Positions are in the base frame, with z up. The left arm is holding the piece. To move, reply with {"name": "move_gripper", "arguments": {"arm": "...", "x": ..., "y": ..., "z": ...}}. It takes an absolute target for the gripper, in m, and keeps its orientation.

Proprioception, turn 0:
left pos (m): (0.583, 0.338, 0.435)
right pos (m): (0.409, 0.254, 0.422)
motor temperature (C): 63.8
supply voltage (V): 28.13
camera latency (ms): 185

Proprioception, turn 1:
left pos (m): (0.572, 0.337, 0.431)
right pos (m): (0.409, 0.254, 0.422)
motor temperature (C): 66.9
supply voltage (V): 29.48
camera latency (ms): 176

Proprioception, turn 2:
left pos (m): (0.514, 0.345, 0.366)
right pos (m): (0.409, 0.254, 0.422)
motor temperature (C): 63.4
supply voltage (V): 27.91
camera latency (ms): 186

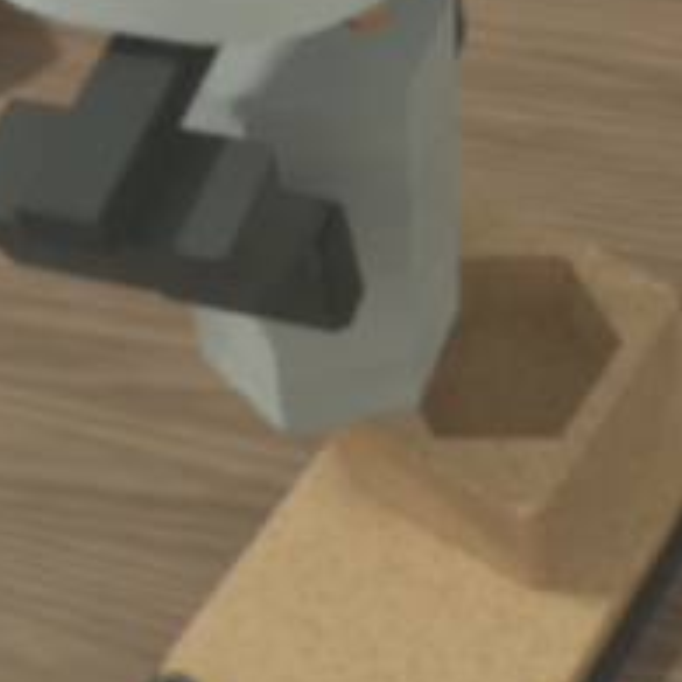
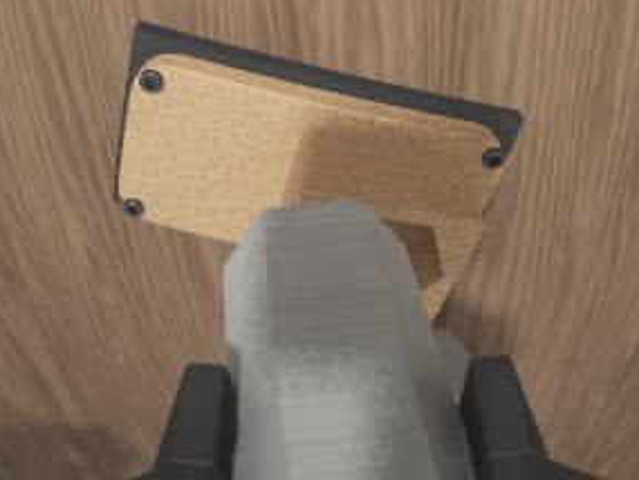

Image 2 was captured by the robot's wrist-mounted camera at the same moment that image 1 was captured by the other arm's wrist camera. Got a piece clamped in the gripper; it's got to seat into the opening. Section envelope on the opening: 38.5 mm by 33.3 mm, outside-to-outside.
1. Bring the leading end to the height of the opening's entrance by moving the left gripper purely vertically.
{"name": "move_gripper", "arguments": {"arm": "left", "x": 0.514, "y": 0.345, "z": 0.349}}
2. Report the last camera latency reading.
186 ms
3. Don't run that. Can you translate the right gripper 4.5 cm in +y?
{"name": "move_gripper", "arguments": {"arm": "right", "x": 0.409, "y": 0.299, "z": 0.422}}
